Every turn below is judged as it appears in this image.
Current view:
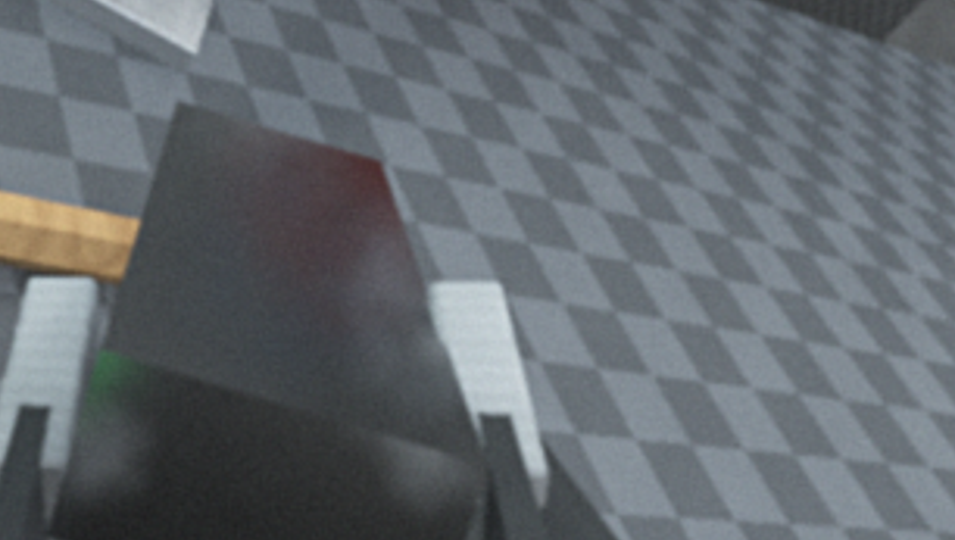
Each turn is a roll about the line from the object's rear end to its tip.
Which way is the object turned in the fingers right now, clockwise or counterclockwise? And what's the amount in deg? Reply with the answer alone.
clockwise, 16°
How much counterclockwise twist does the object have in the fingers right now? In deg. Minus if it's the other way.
-16
